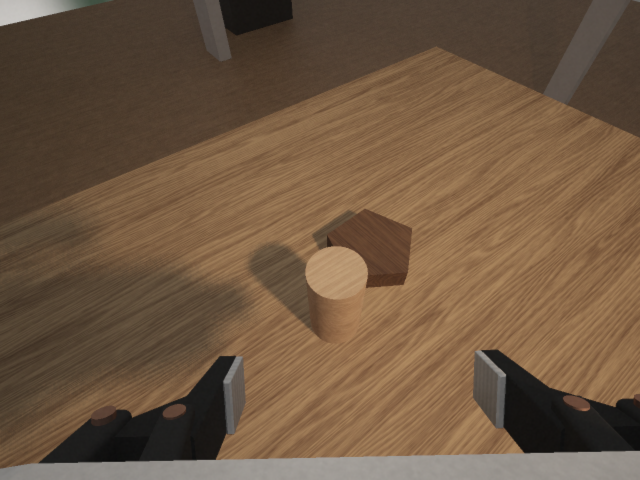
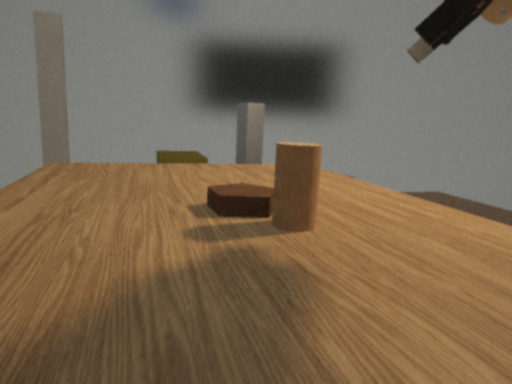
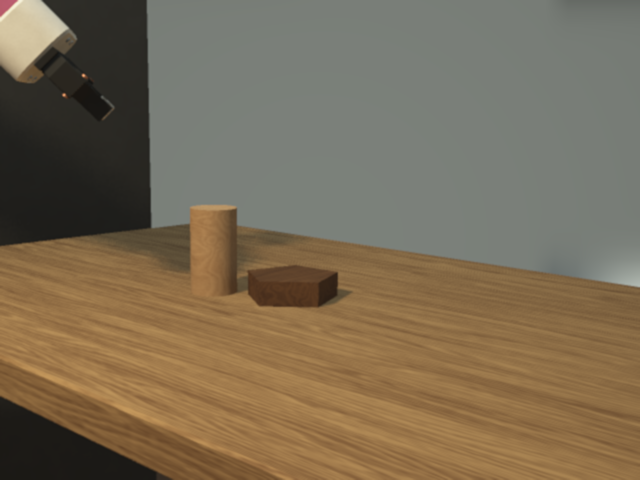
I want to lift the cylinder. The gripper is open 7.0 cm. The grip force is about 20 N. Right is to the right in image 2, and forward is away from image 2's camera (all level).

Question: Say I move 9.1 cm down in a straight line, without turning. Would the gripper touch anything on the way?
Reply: No
